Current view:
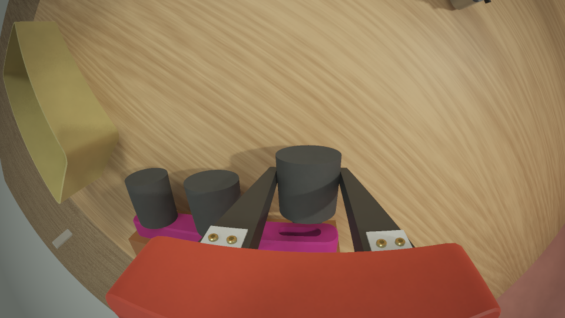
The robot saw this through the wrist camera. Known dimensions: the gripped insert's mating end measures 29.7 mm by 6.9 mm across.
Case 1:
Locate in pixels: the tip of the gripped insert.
(307, 221)
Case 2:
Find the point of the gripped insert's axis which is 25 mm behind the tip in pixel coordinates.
(308, 193)
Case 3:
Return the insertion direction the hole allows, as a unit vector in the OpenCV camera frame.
[0.03, 0.94, 0.35]
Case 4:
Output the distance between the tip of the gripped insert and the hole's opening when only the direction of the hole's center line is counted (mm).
9
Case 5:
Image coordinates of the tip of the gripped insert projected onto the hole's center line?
(299, 222)
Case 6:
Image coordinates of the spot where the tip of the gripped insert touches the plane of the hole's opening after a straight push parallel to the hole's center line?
(307, 230)
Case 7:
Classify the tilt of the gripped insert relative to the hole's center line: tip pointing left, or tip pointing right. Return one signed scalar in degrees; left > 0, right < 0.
0
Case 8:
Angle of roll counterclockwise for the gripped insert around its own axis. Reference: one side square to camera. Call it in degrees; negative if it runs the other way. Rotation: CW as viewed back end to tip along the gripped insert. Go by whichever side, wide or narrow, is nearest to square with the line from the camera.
0
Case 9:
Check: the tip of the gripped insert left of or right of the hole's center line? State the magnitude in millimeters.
6 mm right
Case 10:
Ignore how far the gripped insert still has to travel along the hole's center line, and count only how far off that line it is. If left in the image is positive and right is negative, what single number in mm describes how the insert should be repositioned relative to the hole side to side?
+6 mm
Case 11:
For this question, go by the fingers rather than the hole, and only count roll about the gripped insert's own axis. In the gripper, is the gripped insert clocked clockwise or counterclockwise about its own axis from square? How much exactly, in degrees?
0 deg
